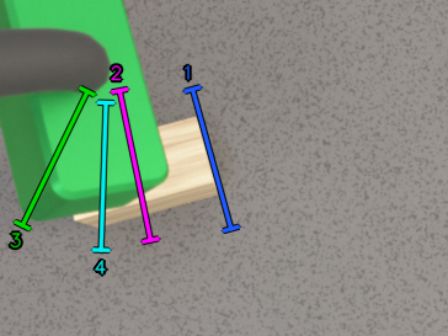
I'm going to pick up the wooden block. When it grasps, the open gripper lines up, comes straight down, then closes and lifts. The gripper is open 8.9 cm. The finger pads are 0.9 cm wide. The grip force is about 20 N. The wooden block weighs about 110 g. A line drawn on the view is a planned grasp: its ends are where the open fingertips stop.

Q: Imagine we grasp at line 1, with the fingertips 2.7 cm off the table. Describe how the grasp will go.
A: It's held firmly, and lifts cleanly.
